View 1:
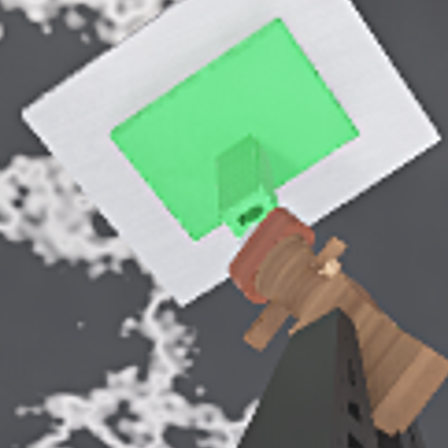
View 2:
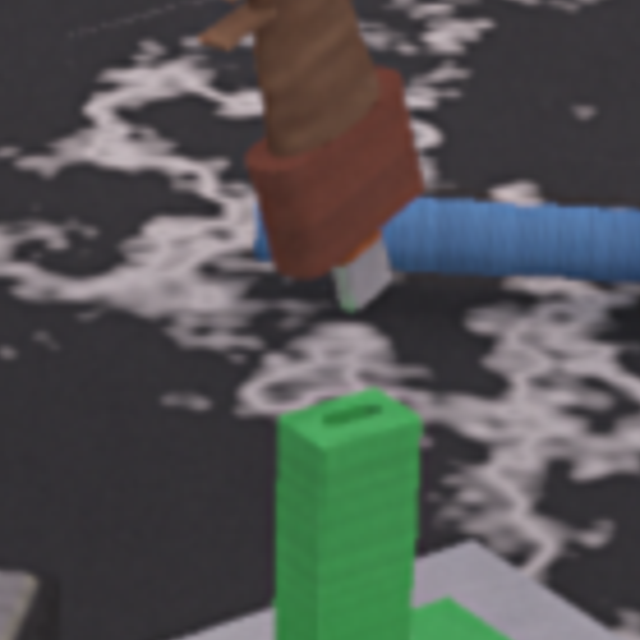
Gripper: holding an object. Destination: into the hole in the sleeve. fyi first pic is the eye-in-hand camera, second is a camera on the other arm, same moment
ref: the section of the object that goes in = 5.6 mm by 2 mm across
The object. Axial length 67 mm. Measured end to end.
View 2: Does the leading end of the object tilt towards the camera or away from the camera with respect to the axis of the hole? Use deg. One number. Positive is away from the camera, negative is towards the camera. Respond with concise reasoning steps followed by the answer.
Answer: If it were straight, the object would be seen about 66° from end-on
It's seen about 58° from end-on
Its back end leans 66 - 58 = 8° towards the camera, so its leading end points away from the camera
So: 8

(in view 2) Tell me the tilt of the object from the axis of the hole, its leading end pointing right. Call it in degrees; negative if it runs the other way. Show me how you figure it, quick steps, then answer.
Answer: Leading end at [366, 292]
20 mm back along its center line: [316, 82]
If it were straight, that would be at [374, 62]
The difference has a component of 57.7 px left
At about 12.69 px/mm, that's 57.7 / 12.69 = 4.5 mm
Its back end leans asin(4.5 / 20) = 13° that way, so its leading end points right
So: 13
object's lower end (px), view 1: [250, 234]
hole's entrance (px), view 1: [250, 215]
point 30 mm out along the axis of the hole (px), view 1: [263, 291]
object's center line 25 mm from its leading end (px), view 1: [296, 280]
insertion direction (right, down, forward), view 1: [-0.15, -0.31, 0.94]
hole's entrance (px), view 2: [350, 413]
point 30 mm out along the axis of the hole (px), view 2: [360, 80]
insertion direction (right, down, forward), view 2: [-0.06, 0.89, 0.46]
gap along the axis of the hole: 12.4 mm
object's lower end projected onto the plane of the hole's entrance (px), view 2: [362, 425]
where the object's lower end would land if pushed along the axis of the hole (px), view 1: [245, 205]

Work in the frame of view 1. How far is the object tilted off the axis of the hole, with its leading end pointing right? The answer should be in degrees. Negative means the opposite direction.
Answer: -15

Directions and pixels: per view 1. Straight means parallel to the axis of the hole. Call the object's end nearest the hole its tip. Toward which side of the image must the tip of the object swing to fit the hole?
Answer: Right
